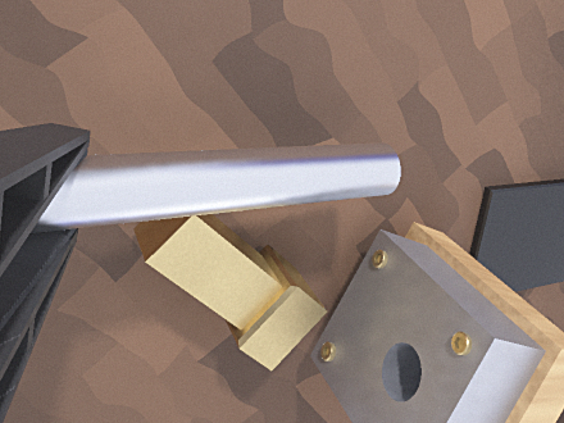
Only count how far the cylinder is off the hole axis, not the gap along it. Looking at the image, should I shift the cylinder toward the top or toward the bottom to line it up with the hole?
Shift it toward the bottom of the image.

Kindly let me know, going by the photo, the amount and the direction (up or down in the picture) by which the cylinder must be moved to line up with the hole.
Down, 39.6 mm

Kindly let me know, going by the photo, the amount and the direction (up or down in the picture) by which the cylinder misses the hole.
Up, 39.6 mm

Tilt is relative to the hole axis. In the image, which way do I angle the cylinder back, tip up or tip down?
Tip down

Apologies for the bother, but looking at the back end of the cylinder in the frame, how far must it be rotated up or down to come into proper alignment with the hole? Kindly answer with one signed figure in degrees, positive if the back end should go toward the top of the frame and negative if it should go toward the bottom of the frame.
+20.6°
